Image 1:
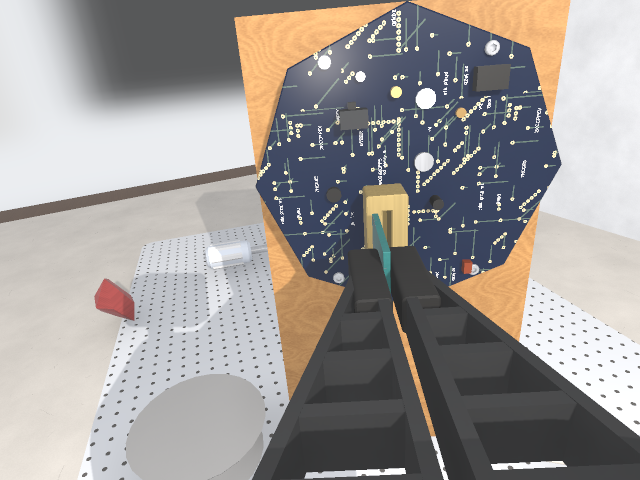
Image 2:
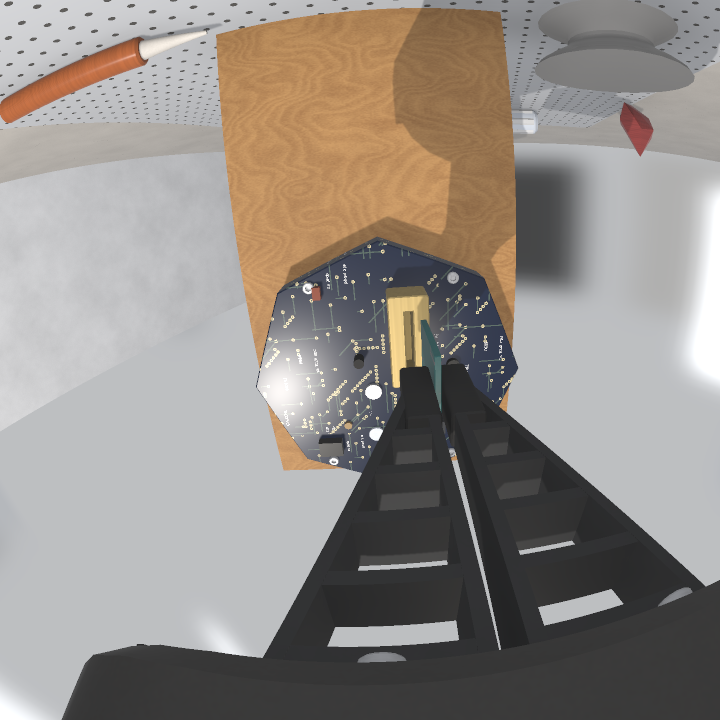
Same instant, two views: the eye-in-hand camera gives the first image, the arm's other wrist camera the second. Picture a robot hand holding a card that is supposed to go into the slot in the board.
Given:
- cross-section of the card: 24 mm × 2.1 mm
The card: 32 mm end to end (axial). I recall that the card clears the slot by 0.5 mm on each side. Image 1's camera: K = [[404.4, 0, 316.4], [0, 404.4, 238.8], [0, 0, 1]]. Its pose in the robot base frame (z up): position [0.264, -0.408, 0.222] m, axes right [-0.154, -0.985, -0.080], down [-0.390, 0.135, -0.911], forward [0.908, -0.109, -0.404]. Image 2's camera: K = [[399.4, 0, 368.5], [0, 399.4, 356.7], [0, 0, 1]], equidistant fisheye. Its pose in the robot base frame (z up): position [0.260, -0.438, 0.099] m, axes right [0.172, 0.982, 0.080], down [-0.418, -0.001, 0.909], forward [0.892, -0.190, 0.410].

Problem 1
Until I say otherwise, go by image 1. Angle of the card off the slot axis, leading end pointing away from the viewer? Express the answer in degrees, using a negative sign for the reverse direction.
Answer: +0.4

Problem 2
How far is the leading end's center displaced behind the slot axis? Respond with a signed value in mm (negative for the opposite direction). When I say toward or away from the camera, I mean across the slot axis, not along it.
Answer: -2.6

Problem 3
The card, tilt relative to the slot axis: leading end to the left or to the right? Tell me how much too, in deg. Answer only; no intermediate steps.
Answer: 0.4° right

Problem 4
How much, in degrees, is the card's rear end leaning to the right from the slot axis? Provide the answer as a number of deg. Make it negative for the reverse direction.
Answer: -0.4
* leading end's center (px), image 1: x=375, y=244
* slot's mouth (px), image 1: x=387, y=242
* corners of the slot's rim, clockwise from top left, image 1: x=383, y=211, x=391, y=211, x=391, y=271, x=383, y=272
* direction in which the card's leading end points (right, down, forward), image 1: [0.02, -0.40, 0.91]
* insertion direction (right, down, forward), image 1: [0.01, -0.41, 0.91]
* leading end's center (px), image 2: x=424, y=350
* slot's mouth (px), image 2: x=410, y=343
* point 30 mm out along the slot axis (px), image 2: x=418, y=381
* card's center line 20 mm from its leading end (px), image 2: x=432, y=374
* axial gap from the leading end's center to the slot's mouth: 3.6 mm
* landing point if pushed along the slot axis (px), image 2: x=423, y=346
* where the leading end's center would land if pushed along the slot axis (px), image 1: x=374, y=240
